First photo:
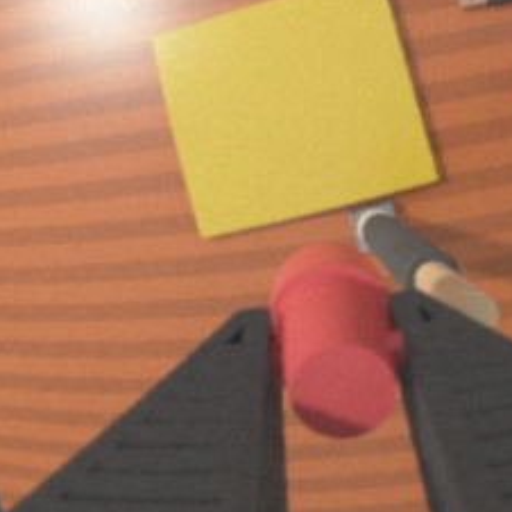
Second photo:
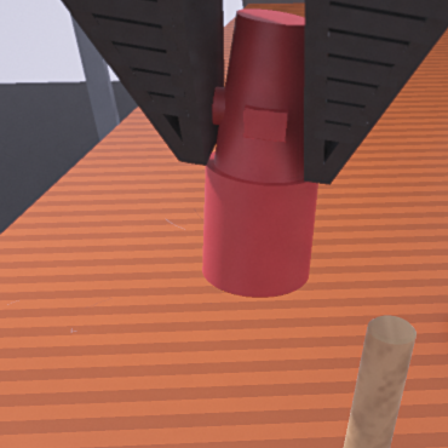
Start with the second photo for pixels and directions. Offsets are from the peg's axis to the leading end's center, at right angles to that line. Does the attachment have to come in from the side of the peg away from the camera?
Yes
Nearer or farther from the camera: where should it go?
nearer
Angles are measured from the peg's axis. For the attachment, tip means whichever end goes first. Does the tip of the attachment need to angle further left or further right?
Further left
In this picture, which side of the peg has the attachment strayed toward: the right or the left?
It has strayed toward the left.
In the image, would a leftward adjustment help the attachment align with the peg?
No
